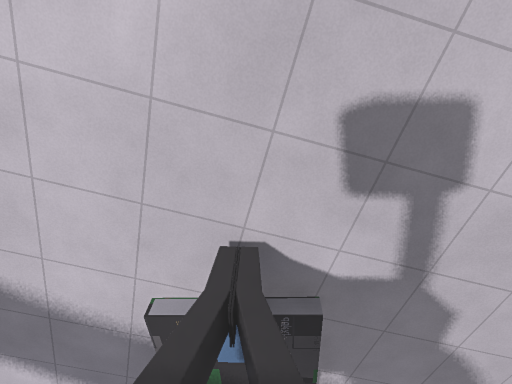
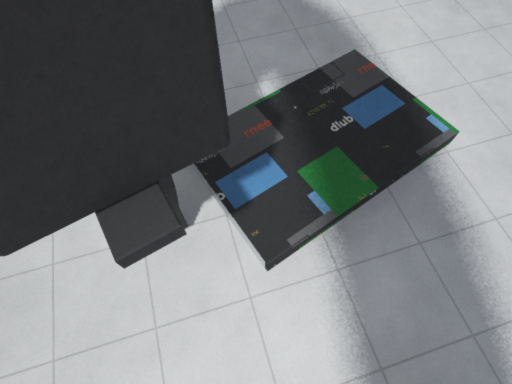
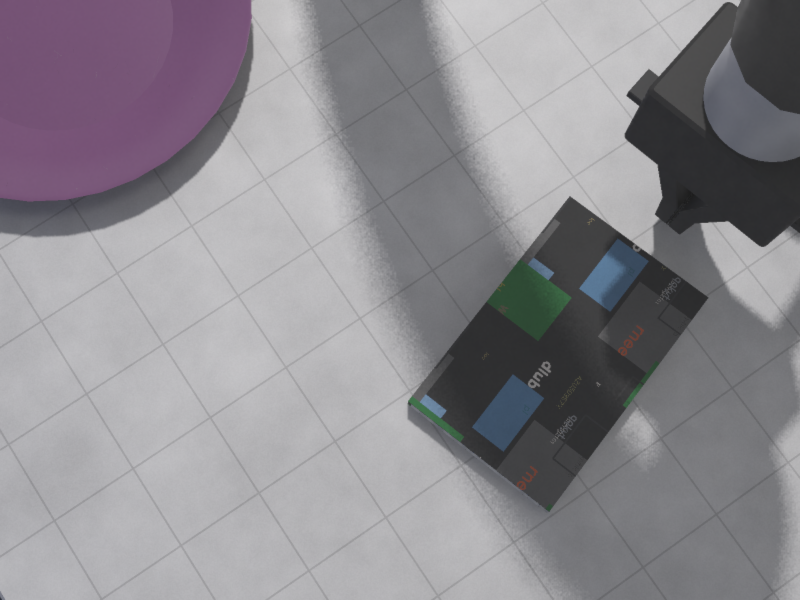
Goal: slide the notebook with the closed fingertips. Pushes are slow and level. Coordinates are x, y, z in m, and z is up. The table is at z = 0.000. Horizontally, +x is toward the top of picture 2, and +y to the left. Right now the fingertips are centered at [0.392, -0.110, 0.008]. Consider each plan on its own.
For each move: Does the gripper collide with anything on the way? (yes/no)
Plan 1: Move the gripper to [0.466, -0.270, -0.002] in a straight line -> yes
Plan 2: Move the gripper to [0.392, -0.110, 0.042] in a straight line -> no
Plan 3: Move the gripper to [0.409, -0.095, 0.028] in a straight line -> no
